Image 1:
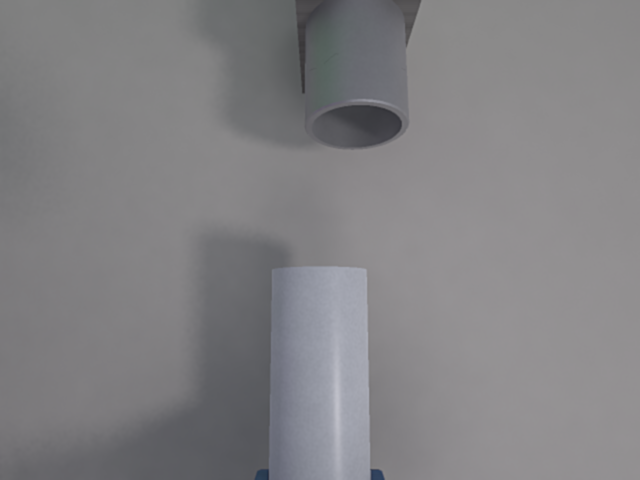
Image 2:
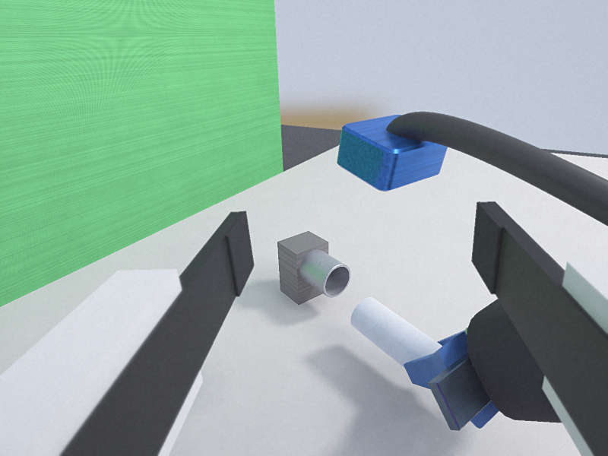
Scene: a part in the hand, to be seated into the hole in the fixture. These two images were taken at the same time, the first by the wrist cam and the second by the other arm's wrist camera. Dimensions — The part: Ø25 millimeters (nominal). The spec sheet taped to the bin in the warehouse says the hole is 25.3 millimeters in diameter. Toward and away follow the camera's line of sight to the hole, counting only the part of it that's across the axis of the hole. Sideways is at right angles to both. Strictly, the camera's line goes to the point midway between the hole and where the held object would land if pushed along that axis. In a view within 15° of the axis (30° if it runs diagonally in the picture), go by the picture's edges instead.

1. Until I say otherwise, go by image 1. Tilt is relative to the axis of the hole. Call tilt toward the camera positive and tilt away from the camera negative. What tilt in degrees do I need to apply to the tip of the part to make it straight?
-3°

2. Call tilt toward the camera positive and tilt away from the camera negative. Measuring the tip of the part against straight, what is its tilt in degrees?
+3°

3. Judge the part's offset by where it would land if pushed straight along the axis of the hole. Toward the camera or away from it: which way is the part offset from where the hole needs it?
Away

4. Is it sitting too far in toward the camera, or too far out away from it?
Too far out away from it

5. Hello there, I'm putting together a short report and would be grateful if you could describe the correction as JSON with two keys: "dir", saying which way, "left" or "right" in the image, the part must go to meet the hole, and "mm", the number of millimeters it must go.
{"dir": "right", "mm": 10}

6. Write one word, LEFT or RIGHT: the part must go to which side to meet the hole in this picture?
RIGHT
